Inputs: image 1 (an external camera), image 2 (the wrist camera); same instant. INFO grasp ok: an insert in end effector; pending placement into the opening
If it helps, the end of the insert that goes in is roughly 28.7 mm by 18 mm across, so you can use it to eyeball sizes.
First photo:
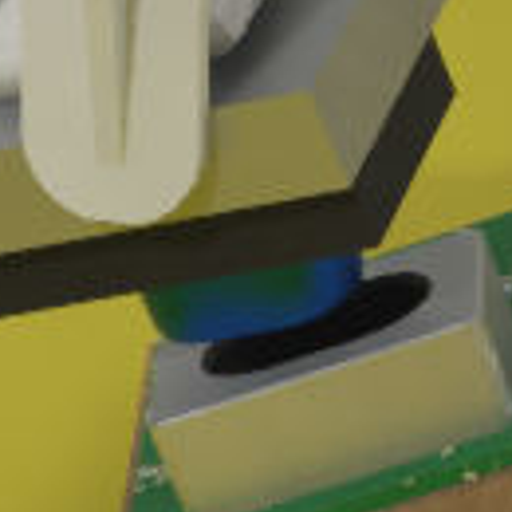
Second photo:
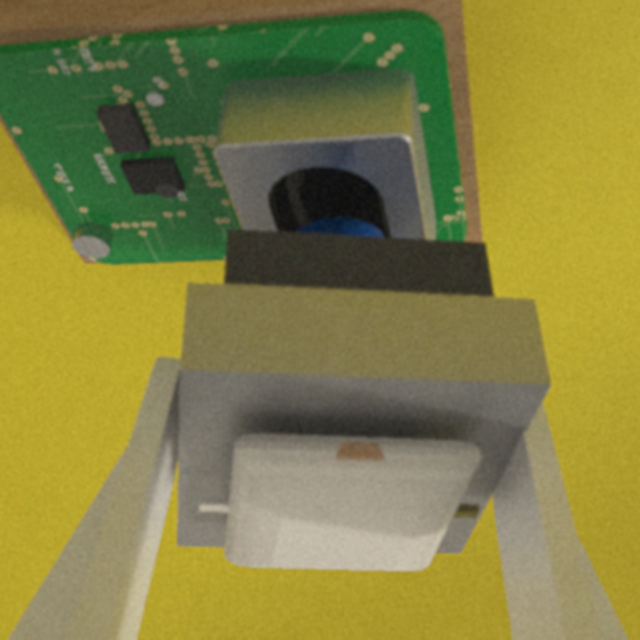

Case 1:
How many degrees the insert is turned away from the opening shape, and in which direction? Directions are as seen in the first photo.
16° clockwise
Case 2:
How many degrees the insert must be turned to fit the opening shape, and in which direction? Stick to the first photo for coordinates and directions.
16° counterclockwise
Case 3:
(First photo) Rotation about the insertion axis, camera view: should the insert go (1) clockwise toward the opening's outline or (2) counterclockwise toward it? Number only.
2
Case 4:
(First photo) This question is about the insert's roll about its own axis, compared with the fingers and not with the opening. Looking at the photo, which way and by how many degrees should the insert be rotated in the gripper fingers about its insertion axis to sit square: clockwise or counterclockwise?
counterclockwise, 2°
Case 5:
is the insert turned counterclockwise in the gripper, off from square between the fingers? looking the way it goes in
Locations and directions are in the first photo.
no
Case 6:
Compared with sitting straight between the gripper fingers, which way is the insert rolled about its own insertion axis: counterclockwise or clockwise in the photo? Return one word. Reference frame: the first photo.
clockwise
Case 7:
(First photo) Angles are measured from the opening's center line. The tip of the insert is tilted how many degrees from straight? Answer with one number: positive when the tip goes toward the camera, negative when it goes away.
-6°
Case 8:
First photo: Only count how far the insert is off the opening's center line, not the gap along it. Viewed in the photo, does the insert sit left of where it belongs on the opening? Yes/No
Yes
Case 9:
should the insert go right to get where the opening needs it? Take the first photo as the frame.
yes
